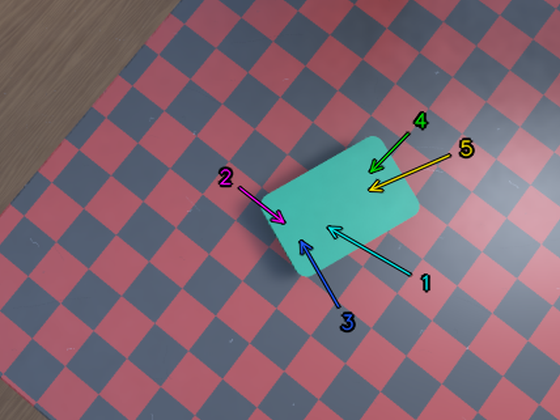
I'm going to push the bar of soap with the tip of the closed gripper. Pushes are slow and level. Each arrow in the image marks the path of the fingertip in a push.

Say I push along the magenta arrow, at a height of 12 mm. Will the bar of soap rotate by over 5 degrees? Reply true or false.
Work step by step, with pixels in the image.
The push goes from (239, 187) to (283, 222).
In the image, it goes mostly right.
The center of mass is at (337, 206).
The push's line passes below the center of mass.
Pushing right, below the center of mass, turns it counterclockwise.
Answer: true
